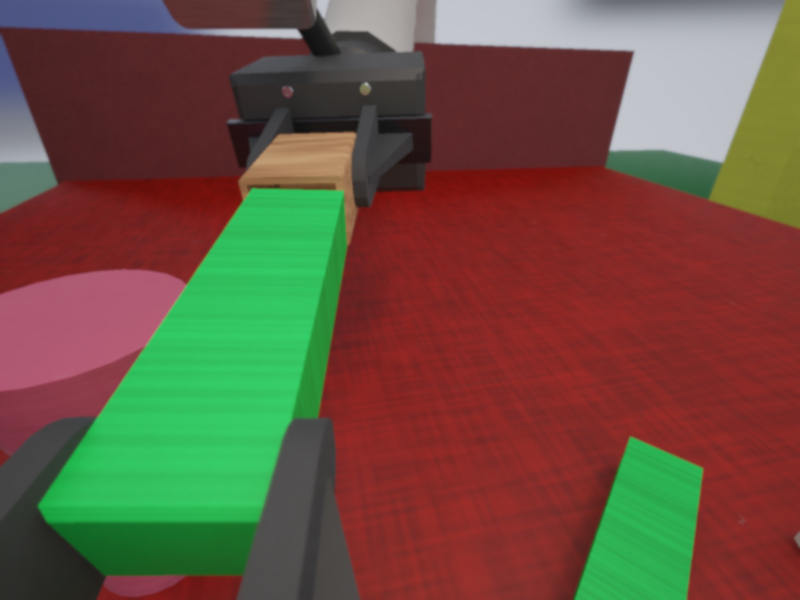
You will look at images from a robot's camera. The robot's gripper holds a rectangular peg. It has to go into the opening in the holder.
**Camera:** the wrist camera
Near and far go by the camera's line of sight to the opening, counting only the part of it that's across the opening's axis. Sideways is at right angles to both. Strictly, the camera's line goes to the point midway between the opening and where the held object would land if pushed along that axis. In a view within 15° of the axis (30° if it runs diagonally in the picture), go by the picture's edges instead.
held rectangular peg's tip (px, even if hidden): (302, 217)
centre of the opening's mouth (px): (296, 213)
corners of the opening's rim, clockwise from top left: (246, 184), (335, 182), (343, 240), (261, 241)
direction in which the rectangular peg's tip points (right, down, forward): [-0.01, -0.61, 0.79]
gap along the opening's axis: 0.0096 m
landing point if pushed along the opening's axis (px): (308, 203)
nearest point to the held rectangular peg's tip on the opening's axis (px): (289, 227)
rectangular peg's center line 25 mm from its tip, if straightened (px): (281, 262)

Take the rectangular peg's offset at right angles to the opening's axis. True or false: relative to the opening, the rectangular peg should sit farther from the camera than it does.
True

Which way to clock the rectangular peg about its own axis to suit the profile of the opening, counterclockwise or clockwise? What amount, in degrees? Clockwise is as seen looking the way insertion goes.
3.6° counterclockwise

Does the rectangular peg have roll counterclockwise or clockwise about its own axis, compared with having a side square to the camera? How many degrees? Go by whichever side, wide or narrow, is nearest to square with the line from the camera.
24.5° counterclockwise

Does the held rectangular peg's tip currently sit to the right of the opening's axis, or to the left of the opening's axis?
right

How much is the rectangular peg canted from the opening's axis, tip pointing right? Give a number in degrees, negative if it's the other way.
-1.9
